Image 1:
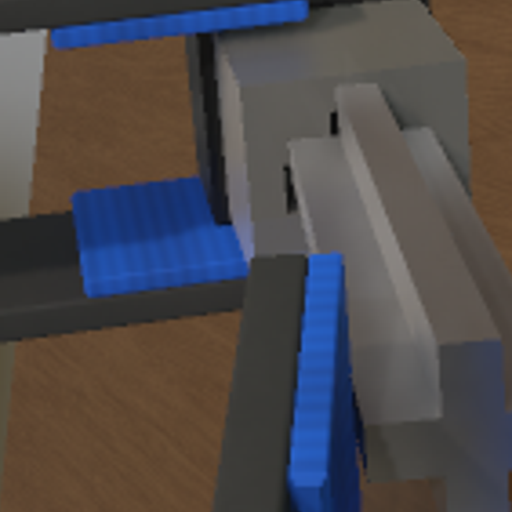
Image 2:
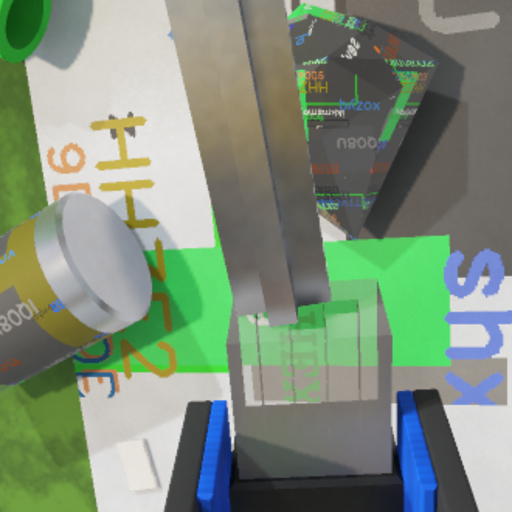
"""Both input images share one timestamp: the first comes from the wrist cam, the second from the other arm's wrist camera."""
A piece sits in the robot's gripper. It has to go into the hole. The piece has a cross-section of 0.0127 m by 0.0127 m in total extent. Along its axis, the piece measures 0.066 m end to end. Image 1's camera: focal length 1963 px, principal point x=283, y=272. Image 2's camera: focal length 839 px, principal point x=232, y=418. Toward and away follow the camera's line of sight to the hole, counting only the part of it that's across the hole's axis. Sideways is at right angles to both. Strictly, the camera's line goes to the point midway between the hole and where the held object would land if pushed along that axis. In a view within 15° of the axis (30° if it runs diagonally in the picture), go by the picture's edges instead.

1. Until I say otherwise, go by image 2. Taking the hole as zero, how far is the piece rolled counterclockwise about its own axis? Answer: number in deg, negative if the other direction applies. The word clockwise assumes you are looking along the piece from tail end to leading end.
-1
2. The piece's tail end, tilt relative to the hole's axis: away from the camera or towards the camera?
towards
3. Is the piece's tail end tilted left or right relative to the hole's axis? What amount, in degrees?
left, 7°
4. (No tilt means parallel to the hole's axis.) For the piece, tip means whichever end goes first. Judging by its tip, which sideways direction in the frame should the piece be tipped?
Left
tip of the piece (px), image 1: x=360, y=153
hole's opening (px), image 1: x=360, y=180
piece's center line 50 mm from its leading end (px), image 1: x=436, y=345
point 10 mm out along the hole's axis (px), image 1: x=382, y=222
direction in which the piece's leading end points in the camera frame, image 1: [-0.06, -0.31, 0.95]
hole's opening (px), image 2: x=306, y=308
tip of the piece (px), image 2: x=284, y=302
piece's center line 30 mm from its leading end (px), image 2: x=239, y=70
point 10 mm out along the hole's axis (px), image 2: x=303, y=236
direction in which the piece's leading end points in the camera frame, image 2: [0.21, 0.82, 0.54]
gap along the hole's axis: 1 mm
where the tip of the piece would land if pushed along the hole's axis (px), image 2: x=284, y=310
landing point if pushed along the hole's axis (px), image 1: x=358, y=149
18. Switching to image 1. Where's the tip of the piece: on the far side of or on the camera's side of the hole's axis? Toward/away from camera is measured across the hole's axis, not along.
camera's side
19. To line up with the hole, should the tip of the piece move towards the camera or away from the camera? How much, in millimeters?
away, 3 mm
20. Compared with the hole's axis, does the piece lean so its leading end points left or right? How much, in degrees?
right, 2°
